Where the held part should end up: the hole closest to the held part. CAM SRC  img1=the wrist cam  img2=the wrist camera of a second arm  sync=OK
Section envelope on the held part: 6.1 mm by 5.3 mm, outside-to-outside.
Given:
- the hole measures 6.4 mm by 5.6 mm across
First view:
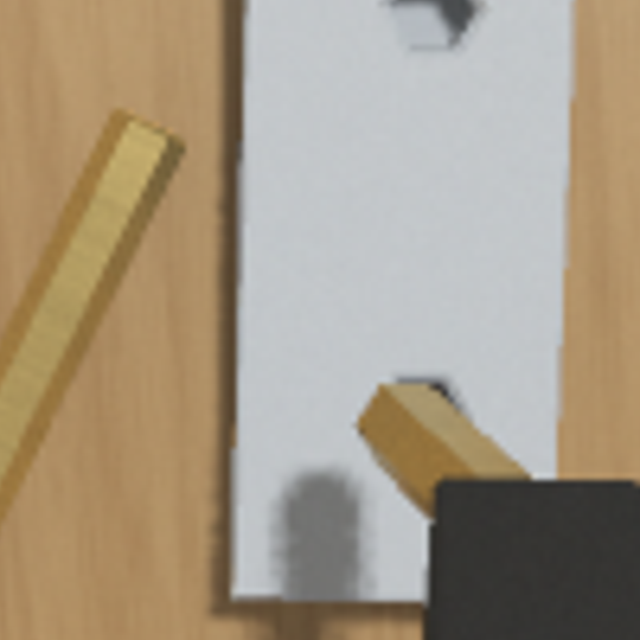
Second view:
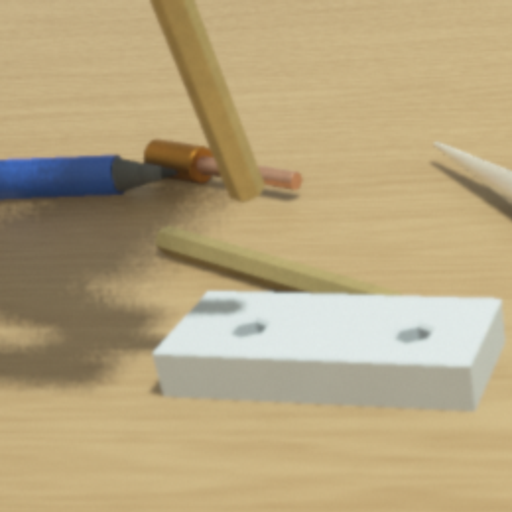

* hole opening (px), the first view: (420, 420)
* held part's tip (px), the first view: (400, 422)
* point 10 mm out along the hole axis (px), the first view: (430, 444)
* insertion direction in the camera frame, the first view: [0.02, -0.24, 0.97]
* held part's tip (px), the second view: (248, 193)
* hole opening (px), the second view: (248, 326)
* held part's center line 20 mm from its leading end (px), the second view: (204, 82)
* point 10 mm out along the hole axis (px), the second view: (237, 274)
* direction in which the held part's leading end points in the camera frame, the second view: [0.20, 0.70, 0.69]
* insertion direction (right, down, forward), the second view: [0.08, 0.82, 0.56]
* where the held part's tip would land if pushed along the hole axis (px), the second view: (273, 319)
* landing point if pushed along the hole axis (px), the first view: (380, 370)

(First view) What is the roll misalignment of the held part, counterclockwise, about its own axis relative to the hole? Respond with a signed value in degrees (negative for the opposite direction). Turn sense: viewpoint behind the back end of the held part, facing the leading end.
0

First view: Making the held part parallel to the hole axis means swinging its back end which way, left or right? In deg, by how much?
11° left

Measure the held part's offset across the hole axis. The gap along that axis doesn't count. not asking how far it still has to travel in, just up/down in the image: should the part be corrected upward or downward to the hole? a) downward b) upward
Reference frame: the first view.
a

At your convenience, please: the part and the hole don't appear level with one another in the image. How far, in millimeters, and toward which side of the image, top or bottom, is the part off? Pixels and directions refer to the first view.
Toward the top, 3.6 mm

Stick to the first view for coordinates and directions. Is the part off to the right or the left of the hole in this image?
The left

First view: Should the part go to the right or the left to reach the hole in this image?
The right
